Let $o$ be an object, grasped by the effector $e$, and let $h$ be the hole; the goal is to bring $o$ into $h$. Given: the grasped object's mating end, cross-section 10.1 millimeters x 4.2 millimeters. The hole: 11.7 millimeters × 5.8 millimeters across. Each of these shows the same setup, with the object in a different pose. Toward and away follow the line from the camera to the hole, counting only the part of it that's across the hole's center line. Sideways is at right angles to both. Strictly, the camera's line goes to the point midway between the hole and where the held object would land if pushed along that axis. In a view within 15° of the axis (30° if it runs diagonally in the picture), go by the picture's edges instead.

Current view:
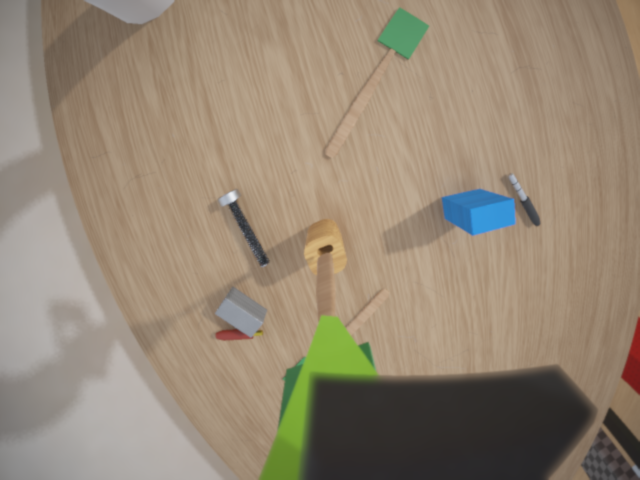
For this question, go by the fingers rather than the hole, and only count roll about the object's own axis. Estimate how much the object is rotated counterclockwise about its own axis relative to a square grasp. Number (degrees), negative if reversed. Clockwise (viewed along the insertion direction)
29
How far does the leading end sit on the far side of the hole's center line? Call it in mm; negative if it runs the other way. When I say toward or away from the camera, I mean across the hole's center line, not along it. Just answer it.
0.6
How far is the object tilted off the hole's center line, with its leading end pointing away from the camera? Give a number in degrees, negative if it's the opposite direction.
0
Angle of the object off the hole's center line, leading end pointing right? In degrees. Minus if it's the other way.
0

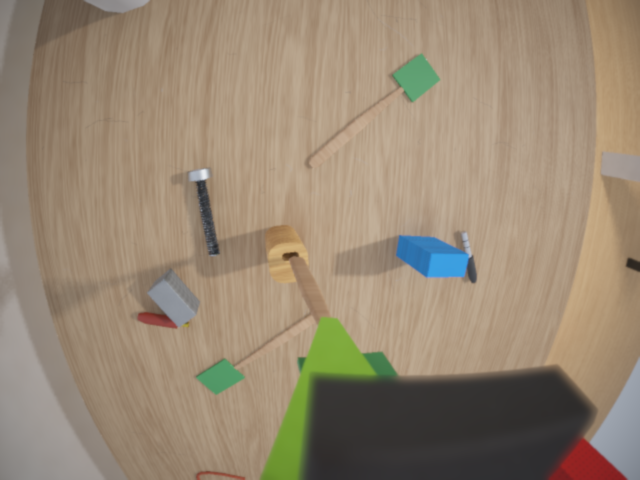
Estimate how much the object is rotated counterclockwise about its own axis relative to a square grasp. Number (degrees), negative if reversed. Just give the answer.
0
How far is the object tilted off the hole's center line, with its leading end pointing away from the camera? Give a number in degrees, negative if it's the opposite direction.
0
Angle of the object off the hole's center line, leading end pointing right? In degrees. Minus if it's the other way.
0

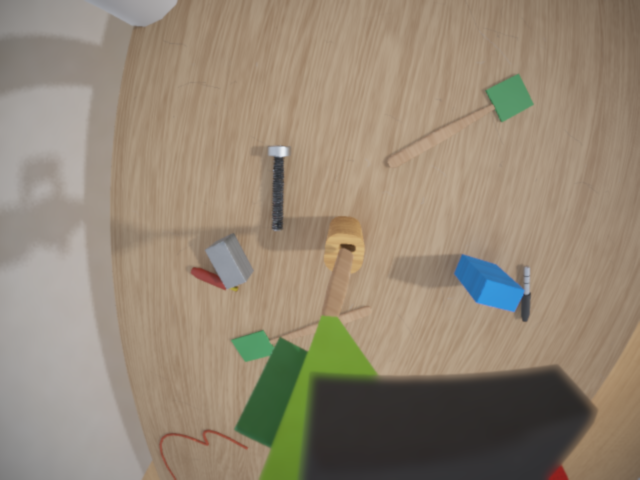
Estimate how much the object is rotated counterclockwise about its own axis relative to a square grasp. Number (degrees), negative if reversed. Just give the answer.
-22
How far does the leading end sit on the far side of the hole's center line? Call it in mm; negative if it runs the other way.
-0.1
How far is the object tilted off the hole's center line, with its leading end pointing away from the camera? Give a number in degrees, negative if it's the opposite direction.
-1
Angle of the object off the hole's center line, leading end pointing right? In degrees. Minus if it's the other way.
5

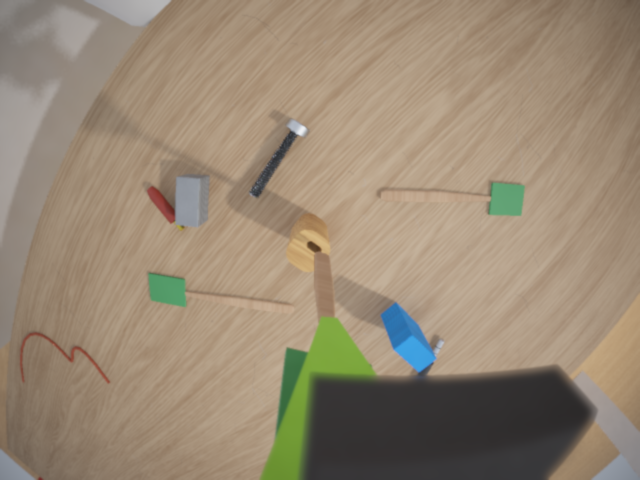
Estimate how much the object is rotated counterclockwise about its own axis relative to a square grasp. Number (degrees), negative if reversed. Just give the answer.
-11
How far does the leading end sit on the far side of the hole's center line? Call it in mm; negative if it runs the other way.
1.1
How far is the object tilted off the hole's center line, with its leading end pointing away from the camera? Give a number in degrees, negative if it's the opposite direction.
0
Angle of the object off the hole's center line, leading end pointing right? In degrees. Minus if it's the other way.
0

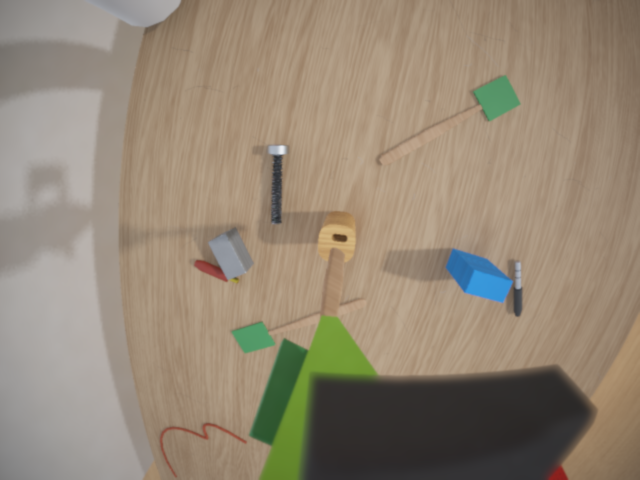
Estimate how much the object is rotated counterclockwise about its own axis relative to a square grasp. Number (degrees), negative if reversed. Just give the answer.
-24
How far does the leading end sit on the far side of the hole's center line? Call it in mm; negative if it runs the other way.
2.0
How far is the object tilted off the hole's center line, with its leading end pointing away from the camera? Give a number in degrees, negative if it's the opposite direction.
-3

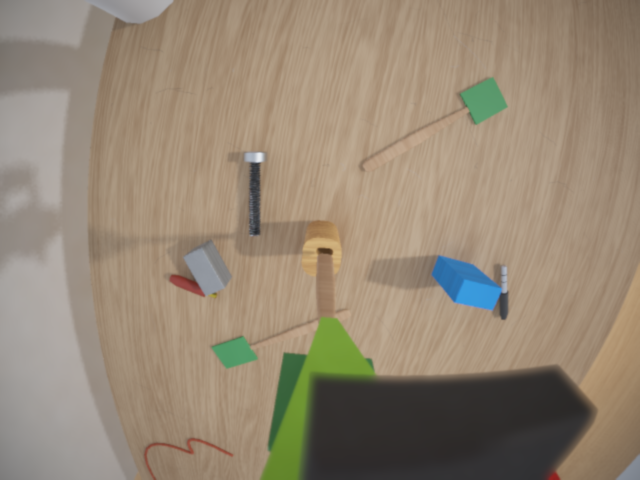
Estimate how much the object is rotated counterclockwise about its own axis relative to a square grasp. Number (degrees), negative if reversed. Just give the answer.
0
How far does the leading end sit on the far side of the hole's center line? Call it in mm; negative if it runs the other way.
0.0
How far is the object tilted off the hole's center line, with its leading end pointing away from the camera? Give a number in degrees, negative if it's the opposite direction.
0
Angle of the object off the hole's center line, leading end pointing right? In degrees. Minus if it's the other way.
0
